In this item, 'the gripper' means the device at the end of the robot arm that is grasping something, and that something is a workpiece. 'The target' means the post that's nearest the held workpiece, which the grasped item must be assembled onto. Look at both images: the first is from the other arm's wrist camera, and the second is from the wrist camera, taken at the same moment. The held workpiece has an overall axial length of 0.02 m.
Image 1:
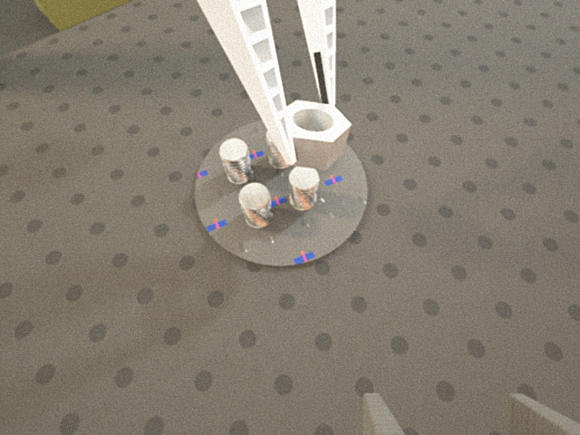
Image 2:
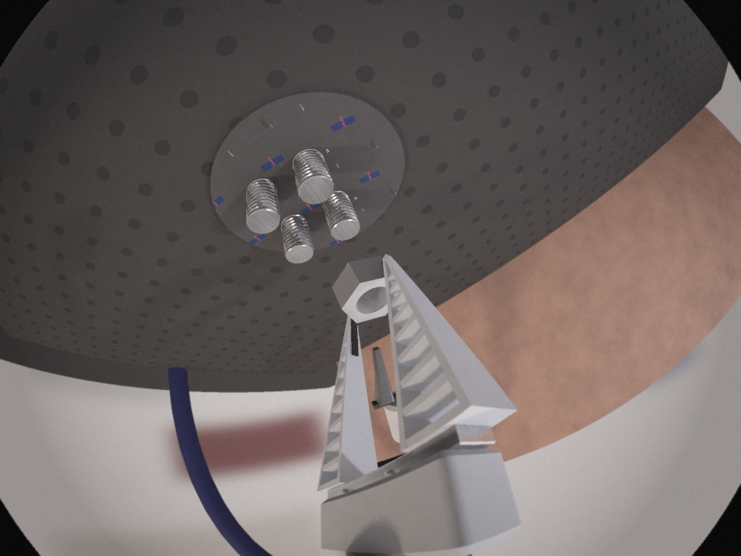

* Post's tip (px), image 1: (304,176)
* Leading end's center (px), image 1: (308,148)
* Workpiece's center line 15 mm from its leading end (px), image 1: (311,127)
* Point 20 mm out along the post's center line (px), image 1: (305,160)
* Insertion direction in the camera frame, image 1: [0.00, 0.43, 0.90]
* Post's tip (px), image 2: (346,230)
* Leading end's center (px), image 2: (362,280)
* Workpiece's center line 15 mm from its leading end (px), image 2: (370,295)
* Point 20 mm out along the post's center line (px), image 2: (353,250)
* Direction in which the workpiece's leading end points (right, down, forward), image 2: [-0.38, -0.66, 0.65]
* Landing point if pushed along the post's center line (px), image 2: (346,236)
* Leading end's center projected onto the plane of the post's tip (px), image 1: (305,183)

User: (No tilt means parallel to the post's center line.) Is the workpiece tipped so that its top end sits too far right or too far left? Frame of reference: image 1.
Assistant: right

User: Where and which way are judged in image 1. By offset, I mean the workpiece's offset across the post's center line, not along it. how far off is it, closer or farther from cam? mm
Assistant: closer, 6.5 mm

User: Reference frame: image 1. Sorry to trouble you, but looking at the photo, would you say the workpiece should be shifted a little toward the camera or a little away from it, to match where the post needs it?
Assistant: away

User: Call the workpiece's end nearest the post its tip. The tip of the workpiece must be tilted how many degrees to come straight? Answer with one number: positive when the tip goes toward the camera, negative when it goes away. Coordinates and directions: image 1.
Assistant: -14°

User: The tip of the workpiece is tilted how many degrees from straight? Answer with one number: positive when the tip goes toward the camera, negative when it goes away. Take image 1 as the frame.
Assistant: +14°

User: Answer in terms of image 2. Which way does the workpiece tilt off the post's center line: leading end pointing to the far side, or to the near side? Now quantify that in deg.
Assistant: 12° to the far side

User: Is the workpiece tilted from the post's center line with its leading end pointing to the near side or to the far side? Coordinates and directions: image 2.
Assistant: Far side
